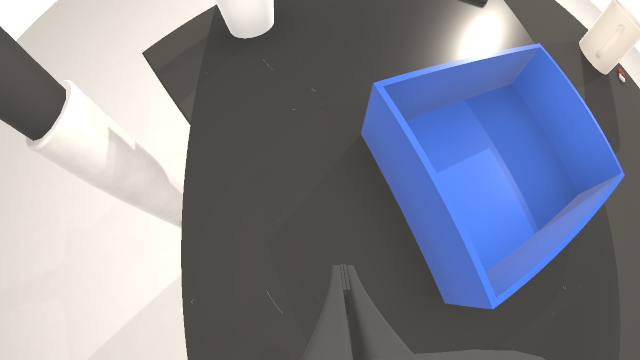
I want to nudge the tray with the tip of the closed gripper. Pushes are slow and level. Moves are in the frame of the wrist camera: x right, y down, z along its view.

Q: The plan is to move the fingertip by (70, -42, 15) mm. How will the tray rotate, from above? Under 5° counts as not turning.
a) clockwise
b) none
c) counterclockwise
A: b
